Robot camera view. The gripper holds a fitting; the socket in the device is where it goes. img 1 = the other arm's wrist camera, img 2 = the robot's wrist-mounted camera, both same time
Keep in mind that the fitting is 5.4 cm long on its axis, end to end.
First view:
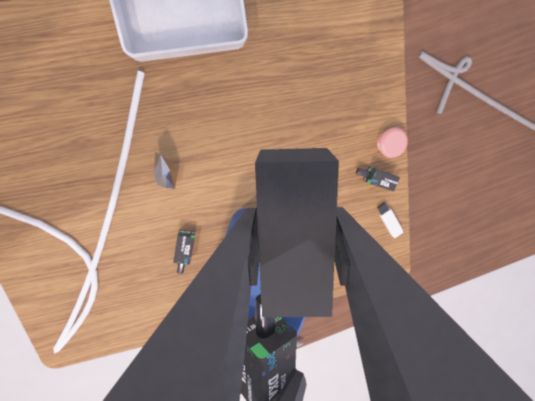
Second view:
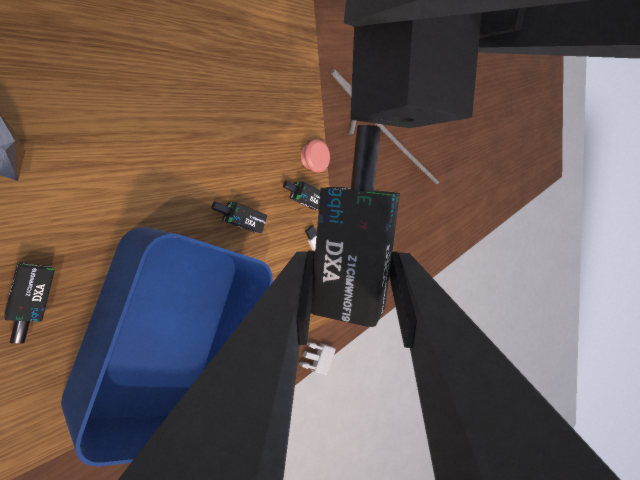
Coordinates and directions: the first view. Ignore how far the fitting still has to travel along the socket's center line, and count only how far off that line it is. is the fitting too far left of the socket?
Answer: yes
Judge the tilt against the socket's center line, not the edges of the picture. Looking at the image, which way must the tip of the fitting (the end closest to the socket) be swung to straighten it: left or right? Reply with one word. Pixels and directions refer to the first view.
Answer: left
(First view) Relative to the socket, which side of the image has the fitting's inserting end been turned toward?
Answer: Right
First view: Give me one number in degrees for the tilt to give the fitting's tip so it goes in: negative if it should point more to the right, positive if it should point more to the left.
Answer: +2°
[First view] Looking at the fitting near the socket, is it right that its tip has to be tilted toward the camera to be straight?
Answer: No
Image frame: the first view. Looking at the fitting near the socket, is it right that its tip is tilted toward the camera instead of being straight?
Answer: Yes
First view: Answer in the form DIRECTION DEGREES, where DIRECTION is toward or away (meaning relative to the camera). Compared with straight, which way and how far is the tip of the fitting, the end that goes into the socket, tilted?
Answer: toward 4
